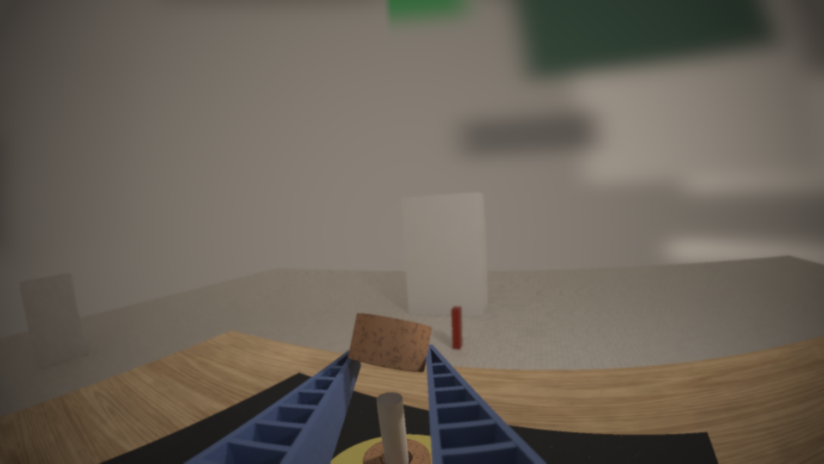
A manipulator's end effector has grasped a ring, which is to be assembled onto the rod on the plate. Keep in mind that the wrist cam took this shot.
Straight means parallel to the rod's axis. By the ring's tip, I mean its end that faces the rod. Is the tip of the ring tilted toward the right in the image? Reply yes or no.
no

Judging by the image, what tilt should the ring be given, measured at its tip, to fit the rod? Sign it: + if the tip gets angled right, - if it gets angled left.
16.0°

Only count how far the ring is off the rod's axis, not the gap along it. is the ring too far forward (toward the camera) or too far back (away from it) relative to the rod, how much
too far back, 1.6 mm

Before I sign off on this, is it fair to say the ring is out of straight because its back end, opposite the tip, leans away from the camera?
Yes
